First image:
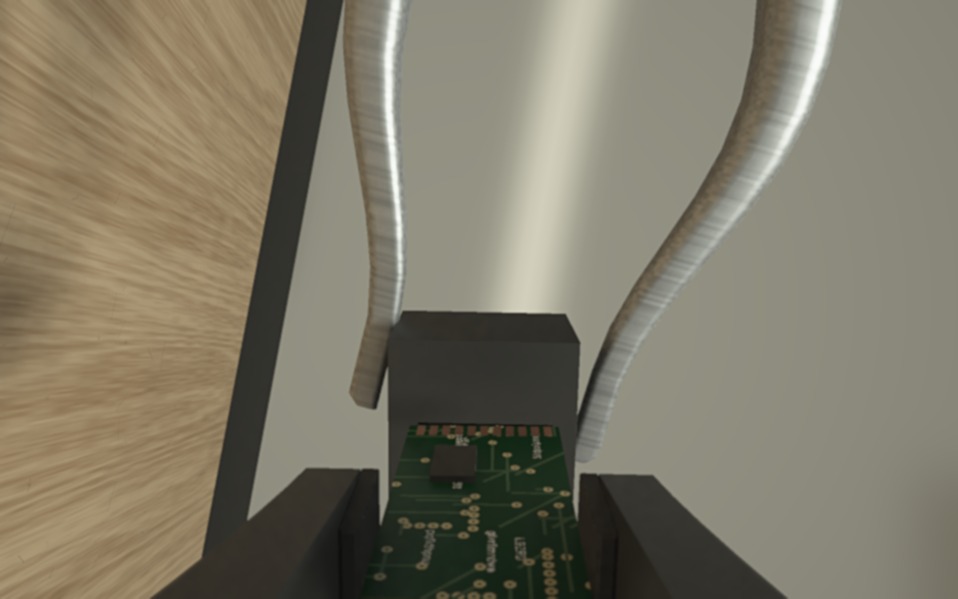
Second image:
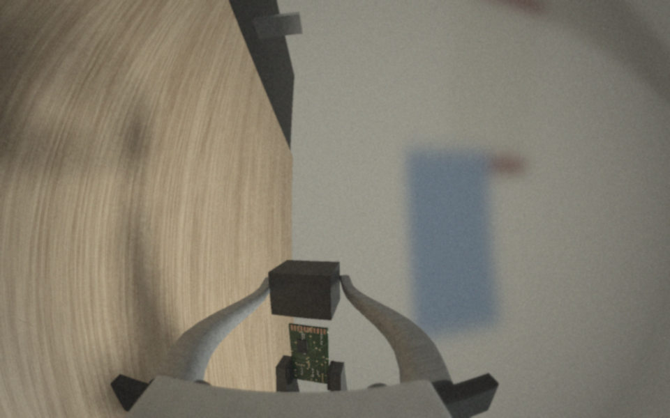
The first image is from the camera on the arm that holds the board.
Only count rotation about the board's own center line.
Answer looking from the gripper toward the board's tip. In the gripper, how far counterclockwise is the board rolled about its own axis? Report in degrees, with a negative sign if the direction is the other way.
+1
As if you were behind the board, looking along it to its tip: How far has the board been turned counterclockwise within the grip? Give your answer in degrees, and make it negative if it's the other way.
+1
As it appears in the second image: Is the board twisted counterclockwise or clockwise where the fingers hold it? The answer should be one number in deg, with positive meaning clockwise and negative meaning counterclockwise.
+1
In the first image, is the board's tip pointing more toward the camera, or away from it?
Away
